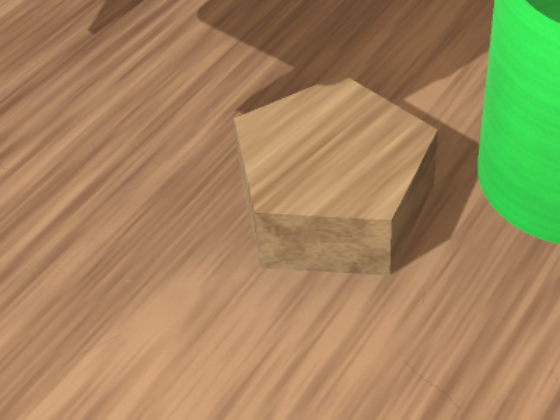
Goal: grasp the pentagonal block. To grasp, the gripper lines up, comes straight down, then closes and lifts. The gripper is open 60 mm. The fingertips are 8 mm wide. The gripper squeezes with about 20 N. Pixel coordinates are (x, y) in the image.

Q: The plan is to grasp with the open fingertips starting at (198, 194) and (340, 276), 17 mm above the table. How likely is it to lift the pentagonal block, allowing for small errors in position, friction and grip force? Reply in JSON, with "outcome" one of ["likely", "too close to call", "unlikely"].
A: {"outcome": "unlikely"}
